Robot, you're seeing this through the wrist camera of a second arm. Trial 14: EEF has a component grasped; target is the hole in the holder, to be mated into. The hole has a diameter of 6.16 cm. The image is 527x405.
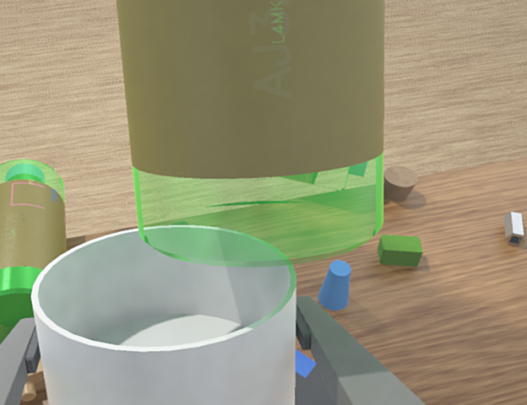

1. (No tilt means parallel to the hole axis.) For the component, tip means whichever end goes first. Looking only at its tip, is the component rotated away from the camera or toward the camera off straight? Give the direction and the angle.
Toward the camera, 6.3°
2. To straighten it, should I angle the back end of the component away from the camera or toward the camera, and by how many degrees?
Toward the camera, 6.3 degrees
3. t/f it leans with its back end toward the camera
false
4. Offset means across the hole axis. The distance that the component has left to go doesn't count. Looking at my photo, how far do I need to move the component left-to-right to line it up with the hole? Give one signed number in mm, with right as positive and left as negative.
-23 mm
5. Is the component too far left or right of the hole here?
right
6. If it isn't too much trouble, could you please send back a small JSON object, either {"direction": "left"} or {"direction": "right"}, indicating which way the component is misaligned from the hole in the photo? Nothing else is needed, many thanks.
{"direction": "right"}
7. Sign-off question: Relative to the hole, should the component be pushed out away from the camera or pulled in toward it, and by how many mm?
In toward the camera, 2 mm
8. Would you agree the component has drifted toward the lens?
No
